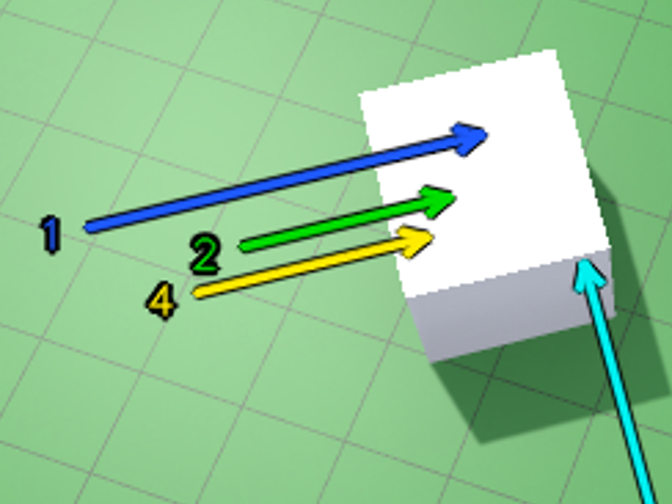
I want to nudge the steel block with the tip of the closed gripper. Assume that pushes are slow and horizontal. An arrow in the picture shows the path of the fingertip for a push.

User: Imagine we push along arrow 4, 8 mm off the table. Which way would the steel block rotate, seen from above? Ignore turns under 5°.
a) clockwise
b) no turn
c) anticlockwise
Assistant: b
